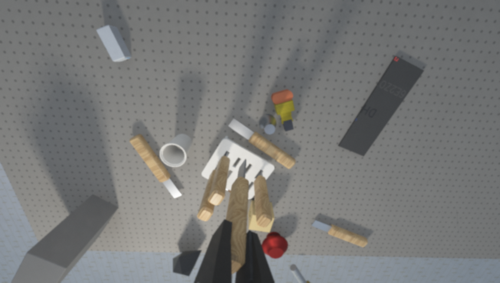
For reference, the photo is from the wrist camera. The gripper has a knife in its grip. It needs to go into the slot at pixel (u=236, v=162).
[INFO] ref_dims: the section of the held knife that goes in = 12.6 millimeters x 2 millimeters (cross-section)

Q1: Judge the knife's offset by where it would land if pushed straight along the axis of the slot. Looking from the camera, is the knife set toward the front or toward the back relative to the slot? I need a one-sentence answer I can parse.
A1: It is set toward the front.
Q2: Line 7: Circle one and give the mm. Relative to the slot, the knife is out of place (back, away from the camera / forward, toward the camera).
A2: Forward, toward the camera, 28 mm
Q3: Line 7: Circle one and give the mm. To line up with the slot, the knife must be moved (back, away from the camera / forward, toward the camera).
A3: Back, away from the camera, 28 mm
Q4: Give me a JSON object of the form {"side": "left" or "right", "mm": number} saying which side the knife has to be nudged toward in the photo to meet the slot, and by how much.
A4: {"side": "left", "mm": 7}
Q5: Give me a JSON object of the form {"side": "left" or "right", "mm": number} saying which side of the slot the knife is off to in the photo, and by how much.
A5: {"side": "right", "mm": 7}
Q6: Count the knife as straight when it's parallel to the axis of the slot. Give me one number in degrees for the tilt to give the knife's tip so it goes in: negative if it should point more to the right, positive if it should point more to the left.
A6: +2.6°
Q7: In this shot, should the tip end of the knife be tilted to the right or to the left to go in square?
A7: It should be tilted to the left.
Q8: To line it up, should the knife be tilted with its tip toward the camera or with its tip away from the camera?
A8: Tilt it 3.8° with its tip away from the camera.
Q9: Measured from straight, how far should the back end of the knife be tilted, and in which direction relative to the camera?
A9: 3.8°, toward the camera
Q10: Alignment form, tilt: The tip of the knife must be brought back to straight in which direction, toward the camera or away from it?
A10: The tip must be brought back 3.8° away from the camera.
